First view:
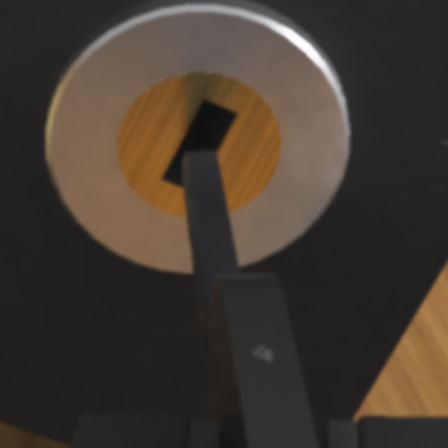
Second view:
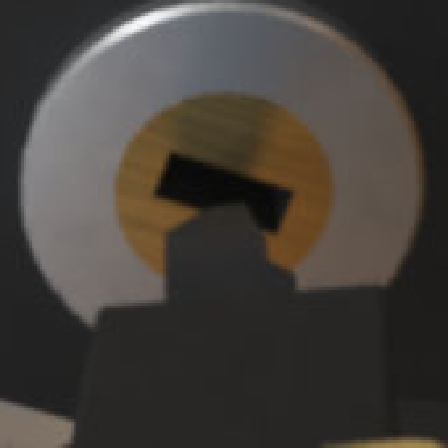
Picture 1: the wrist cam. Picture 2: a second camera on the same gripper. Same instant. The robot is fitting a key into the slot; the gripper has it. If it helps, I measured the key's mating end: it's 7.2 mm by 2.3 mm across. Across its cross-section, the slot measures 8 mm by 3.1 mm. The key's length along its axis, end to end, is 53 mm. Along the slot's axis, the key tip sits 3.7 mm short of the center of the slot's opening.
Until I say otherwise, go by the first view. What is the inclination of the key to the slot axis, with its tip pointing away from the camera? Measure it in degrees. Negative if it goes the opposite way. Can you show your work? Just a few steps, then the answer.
If it were straight, the key would be seen about 29° from end-on
It's seen about 32° from end-on
Its tail end leans 32 - 29 = 3° farther from the camera, so its tip points closer to the camera
Answer: -3
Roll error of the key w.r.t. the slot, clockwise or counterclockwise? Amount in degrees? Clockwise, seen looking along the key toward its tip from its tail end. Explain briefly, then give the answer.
Across its tip, its midline runs from (182, 172) to (212, 171)
Matched to the slot, that would run from (184, 167) to (211, 176)
So it's rolled about 25° counterclockwise
Answer: counterclockwise, 25°
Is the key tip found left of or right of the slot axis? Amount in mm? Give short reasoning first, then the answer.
Tip at (197, 171), slot at (199, 146)
Gap along the axis ≈ 3.7 mm
Pushed straight in, it lands at (197, 149)
Its miss has a component of 2.0 px left
Scale that way ≈ 12.46 px/mm
Offset = 2.0 / 12.46 = 0.2 mm
Answer: left, 0.2 mm
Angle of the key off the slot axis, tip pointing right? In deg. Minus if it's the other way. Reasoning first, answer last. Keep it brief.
Tip at (197, 171)
30 mm back along its center line: (240, 429)
If it were straight, that would be at (199, 414)
The difference has a component of 40.5 px right
At about 16.64 px/mm, that's 40.5 / 16.64 = 2.4 mm
Its tail end leans asin(2.4 / 30) = 5° that way, so its tip points left
Answer: -5
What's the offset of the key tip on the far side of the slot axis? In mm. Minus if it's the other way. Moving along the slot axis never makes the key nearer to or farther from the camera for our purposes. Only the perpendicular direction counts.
0.3
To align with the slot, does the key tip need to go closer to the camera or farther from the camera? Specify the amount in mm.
closer, 0.3 mm
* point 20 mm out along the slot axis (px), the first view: (200, 283)
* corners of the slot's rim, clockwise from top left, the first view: (203, 98), (238, 112), (195, 193), (160, 179)
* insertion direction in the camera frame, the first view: [-0.11, -0.34, 0.93]
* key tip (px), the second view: (228, 223)
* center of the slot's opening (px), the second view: (224, 193)
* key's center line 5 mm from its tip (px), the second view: (231, 257)
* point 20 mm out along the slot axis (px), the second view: (221, 368)
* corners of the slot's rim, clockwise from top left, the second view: (170, 151), (295, 190), (277, 235), (152, 196)
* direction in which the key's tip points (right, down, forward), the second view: [-0.11, -0.16, 0.98]
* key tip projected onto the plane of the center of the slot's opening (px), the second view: (228, 195)
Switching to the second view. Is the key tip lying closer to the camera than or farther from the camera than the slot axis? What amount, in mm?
farther, 0.1 mm
